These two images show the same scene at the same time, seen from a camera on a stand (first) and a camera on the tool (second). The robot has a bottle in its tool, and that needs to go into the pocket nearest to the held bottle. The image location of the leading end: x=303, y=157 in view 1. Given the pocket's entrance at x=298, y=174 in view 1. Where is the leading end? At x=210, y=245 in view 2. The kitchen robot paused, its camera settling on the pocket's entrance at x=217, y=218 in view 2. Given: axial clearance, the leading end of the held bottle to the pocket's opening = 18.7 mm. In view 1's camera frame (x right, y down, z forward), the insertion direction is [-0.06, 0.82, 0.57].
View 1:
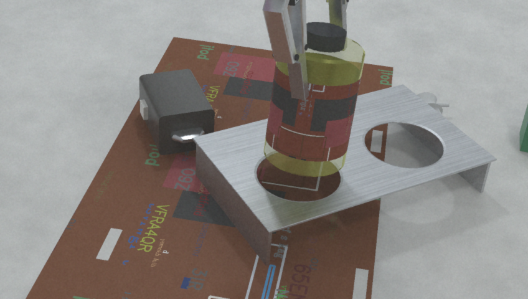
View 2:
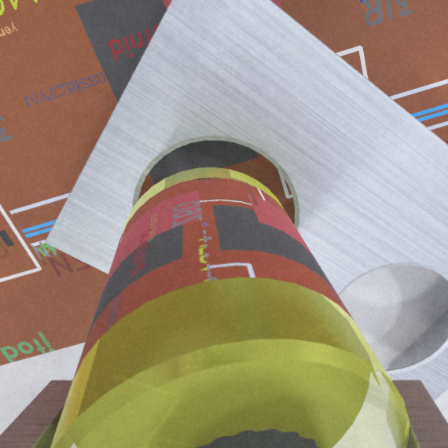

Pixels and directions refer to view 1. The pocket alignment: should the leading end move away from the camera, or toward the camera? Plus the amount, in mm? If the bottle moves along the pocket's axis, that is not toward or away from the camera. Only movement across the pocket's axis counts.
Away, 2.6 mm
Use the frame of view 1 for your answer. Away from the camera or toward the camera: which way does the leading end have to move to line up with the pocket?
Away
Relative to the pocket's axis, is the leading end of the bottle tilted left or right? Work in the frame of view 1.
Left
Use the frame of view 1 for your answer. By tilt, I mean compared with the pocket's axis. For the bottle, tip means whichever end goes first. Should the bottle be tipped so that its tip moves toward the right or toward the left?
Its tip should move toward the right.
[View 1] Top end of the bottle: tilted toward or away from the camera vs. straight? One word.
away
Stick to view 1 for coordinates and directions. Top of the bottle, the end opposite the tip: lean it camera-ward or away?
Camera-ward
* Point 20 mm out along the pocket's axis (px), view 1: x=300, y=154
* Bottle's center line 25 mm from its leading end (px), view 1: x=308, y=129
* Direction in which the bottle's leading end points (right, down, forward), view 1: [-0.12, 0.89, 0.45]
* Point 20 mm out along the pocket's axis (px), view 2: x=213, y=239
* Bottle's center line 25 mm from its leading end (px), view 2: x=214, y=279
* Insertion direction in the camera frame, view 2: [-0.06, -0.41, 0.91]
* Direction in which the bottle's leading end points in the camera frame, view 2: [-0.22, -0.40, 0.89]
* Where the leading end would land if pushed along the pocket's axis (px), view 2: x=214, y=225
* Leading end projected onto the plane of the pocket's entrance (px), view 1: x=301, y=176
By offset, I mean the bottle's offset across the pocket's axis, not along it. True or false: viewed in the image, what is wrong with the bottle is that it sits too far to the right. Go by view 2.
False
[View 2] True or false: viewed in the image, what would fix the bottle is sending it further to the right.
True
